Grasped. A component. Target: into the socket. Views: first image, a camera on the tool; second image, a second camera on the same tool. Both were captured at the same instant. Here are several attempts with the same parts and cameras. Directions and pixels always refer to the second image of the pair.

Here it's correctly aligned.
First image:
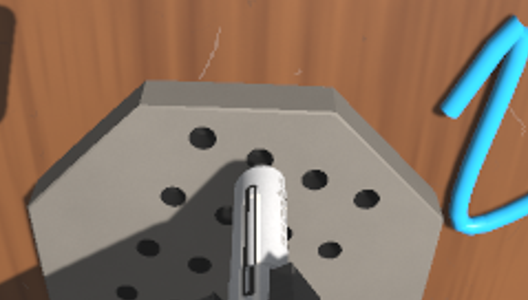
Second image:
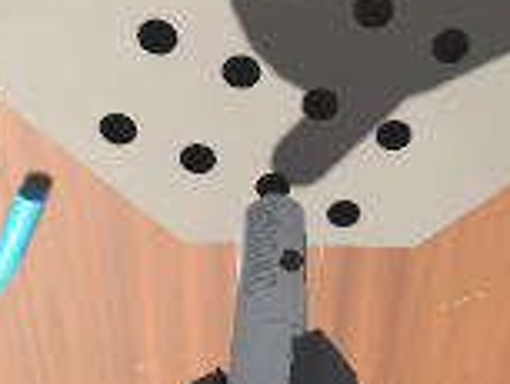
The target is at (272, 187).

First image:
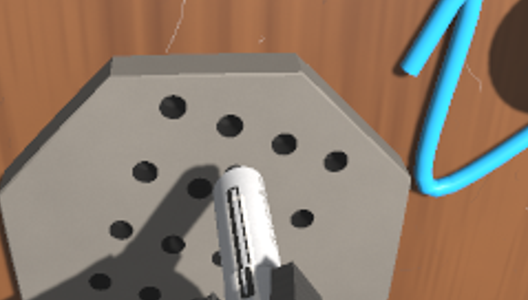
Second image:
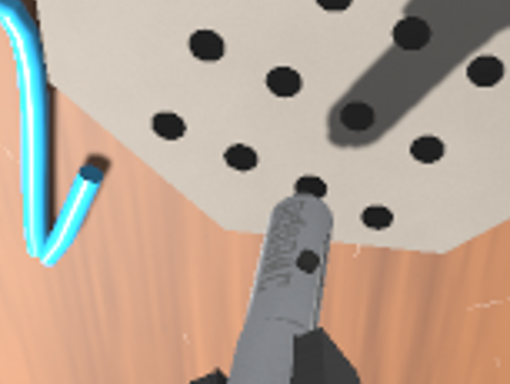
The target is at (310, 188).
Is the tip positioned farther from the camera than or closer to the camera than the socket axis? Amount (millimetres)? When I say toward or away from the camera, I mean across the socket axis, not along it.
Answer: Closer, 7 mm

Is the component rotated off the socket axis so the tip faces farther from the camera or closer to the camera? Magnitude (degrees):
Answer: Farther, 4 deg

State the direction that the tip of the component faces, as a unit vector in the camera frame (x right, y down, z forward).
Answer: [0.07, -0.61, 0.79]

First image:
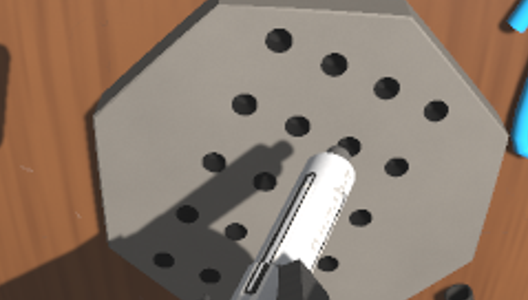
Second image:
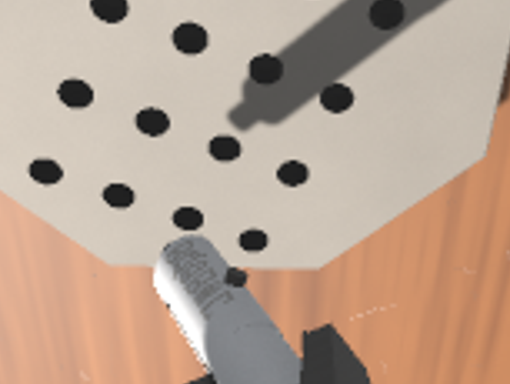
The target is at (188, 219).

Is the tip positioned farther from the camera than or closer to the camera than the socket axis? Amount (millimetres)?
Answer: Closer, 13 mm

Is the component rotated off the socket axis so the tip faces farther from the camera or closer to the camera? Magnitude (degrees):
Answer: Farther, 16 deg

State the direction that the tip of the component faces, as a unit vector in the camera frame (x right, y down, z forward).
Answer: [-0.46, -0.41, 0.78]

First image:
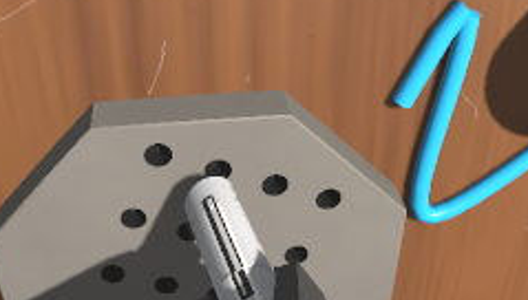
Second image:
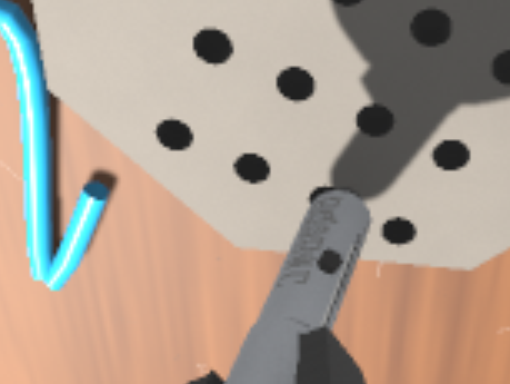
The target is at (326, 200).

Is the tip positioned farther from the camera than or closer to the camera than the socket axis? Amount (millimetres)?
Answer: Closer, 3 mm

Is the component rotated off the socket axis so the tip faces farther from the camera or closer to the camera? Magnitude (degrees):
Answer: Closer, 2 deg

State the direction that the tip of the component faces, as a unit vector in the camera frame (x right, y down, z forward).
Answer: [0.24, -0.63, 0.74]
